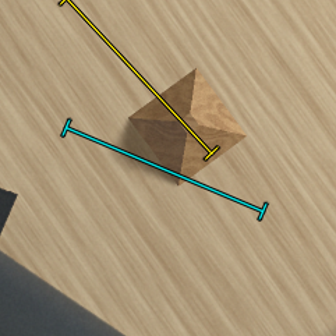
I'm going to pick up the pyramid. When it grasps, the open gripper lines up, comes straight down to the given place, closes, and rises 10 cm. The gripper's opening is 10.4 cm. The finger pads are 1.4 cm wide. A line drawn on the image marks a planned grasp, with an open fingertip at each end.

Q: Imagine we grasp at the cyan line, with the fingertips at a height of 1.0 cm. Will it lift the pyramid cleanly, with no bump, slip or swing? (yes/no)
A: no
